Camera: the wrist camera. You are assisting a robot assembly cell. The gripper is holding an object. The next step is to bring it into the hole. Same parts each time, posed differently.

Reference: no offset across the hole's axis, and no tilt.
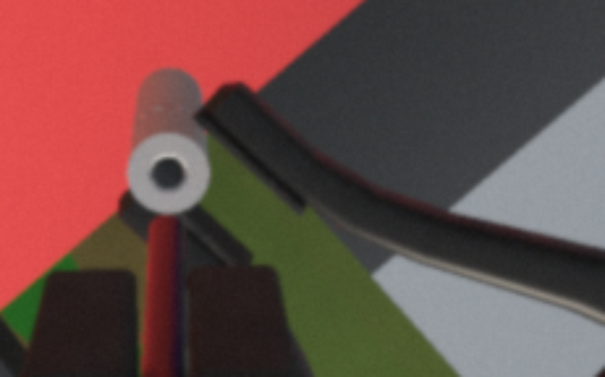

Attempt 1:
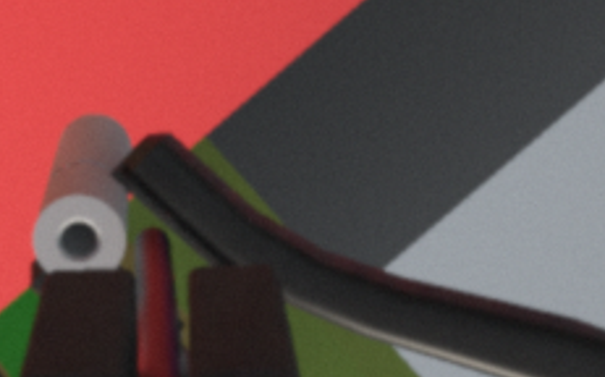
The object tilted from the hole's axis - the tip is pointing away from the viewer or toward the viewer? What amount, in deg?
1° away
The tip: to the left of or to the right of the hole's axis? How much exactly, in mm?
9.0 mm right
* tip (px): (152, 244)
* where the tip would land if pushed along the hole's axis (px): (152, 241)
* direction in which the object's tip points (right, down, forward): [-0.03, -0.27, 0.96]

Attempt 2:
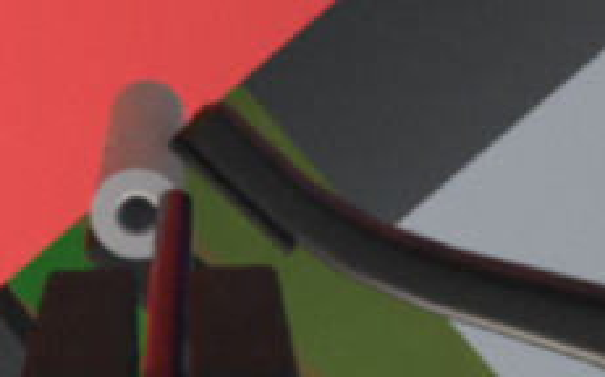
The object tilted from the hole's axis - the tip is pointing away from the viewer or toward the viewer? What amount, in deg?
2° toward
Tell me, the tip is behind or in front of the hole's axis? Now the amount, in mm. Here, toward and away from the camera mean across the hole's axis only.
1.9 mm in front
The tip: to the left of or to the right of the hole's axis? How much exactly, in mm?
4.5 mm right
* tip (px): (174, 205)
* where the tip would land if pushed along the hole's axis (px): (174, 201)
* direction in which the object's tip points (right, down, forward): [0.02, -0.37, 0.93]
